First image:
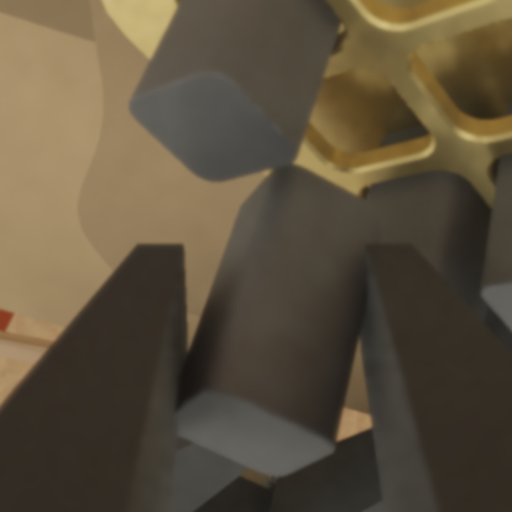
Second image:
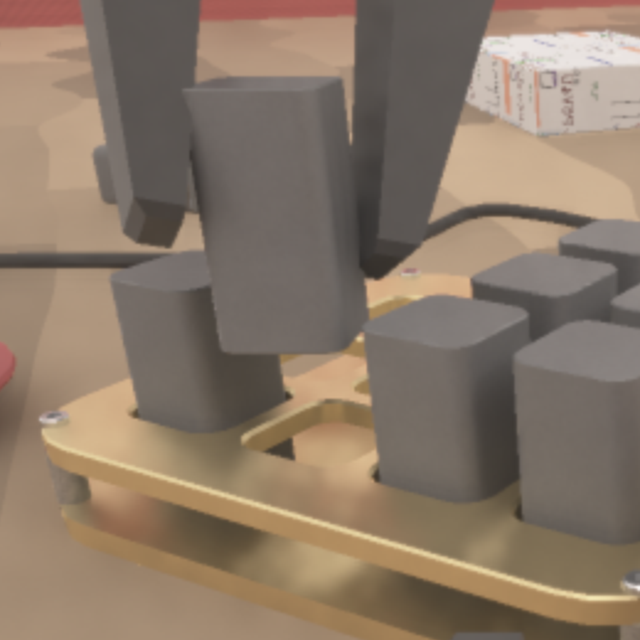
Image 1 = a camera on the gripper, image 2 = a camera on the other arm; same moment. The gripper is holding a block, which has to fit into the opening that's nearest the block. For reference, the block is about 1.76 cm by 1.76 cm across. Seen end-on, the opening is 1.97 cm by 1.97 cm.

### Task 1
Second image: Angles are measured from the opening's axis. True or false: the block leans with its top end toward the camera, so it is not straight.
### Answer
False
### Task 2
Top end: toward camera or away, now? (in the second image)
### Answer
away
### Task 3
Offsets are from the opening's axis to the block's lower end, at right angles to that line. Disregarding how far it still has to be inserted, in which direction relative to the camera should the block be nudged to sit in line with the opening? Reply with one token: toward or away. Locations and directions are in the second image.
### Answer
away
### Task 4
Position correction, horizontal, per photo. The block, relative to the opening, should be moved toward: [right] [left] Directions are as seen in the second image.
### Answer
Right
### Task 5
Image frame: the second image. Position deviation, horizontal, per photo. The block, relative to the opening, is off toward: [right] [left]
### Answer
Left
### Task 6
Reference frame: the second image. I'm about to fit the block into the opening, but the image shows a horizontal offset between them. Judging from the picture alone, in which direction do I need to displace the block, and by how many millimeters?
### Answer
Right, 2.4 mm.
